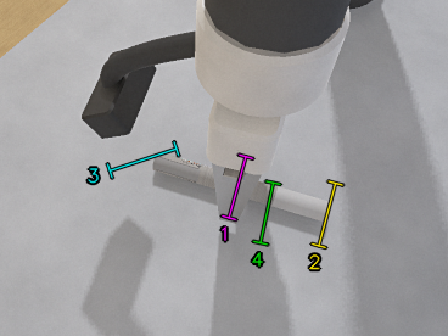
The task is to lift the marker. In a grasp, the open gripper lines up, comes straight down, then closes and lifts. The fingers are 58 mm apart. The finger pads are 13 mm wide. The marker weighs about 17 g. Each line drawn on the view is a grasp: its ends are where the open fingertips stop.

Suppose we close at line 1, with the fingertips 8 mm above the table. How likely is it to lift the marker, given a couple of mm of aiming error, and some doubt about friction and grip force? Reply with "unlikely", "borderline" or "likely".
likely
